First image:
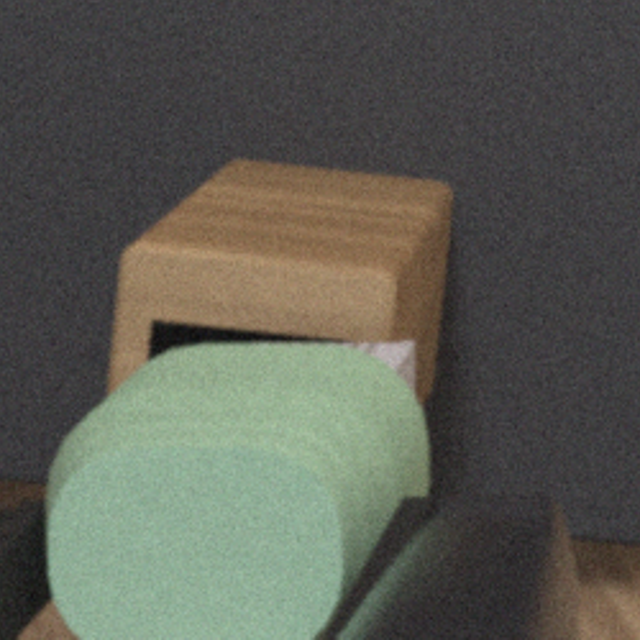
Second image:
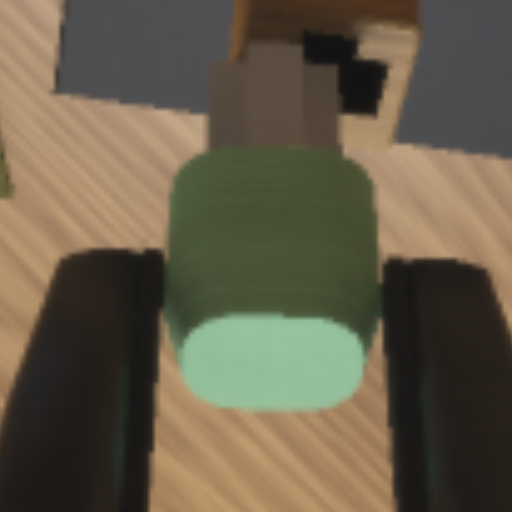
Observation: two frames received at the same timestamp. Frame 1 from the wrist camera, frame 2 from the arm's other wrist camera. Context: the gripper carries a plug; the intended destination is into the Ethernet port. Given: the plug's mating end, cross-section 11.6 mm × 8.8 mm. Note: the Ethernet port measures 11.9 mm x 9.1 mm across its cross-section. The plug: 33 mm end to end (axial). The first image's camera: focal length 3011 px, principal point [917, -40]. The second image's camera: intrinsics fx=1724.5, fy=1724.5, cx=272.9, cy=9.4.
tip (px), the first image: [317, 397]
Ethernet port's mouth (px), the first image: [245, 386]
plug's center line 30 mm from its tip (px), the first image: [210, 536]
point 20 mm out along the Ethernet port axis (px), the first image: [181, 470]
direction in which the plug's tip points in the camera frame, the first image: [-0.02, -0.08, 1.00]
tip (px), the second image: [272, 88]
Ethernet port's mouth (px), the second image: [320, 81]
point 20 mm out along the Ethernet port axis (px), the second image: [319, 232]
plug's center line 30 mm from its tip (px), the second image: [272, 332]
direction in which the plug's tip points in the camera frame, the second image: [0.00, -0.60, 0.80]
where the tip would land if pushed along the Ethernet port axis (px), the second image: [273, 76]
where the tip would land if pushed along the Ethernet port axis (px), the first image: [321, 390]
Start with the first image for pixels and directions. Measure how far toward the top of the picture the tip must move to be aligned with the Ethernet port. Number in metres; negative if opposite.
0.0003
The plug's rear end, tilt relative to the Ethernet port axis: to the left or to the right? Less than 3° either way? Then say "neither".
neither
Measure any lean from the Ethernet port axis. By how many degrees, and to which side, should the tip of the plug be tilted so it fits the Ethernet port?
2° to the left
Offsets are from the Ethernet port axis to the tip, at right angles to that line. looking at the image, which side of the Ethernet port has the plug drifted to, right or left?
right
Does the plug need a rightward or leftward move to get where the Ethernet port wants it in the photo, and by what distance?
Leftward, 4.5 mm
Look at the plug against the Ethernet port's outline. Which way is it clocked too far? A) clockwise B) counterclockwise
B
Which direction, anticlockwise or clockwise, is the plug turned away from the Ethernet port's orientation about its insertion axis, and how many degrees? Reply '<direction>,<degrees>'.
anticlockwise,7
